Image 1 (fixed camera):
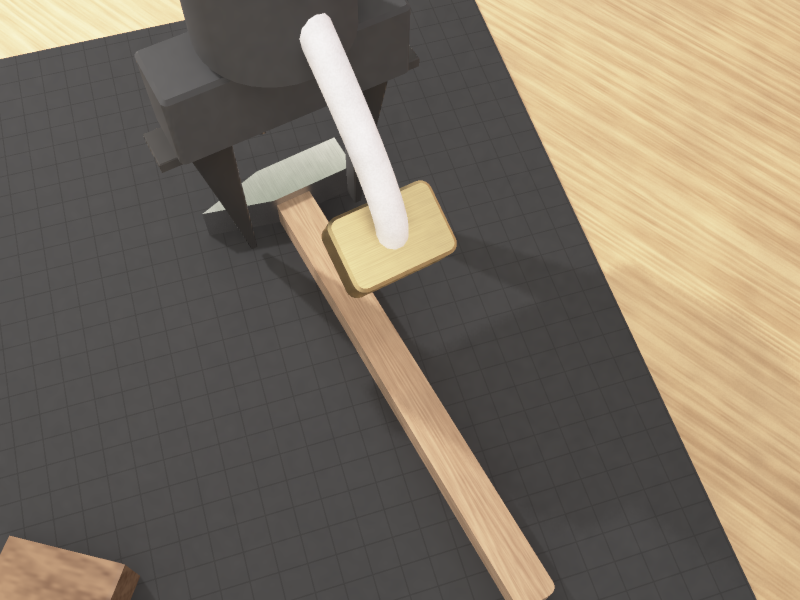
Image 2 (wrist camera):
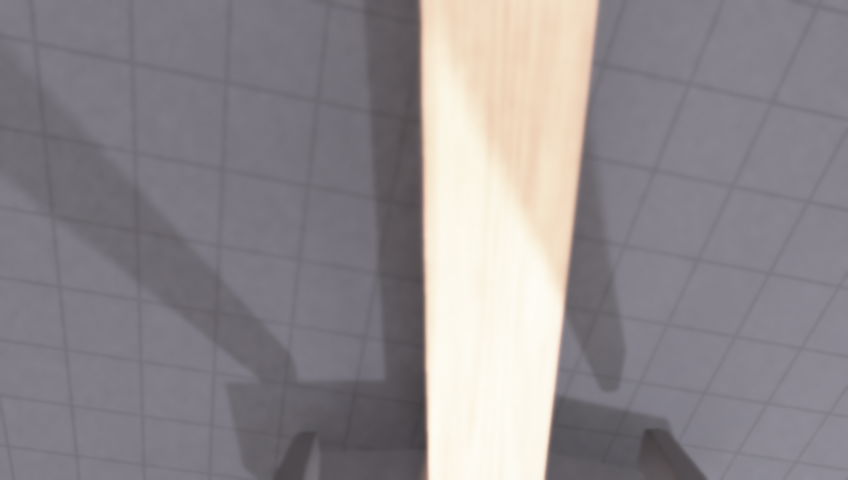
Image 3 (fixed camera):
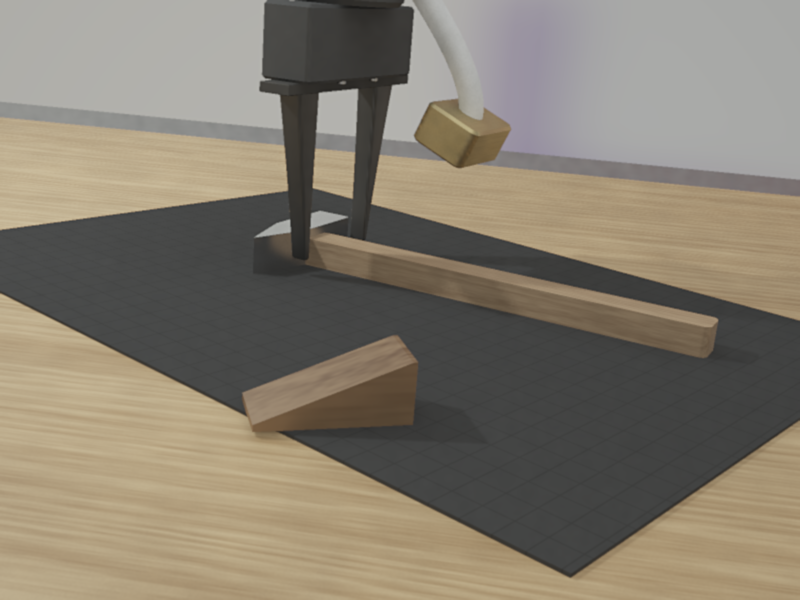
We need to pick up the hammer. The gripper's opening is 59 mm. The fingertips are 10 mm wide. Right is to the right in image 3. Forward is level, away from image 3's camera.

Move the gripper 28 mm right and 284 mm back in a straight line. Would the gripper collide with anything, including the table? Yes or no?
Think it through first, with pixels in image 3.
Path of the gripper's tip: (330, 249) to (358, 466)
Height above the table: 10 mm to 10 mm
After 25 mm, a finger hits the hammer at (365, 241).
Answer: Yes
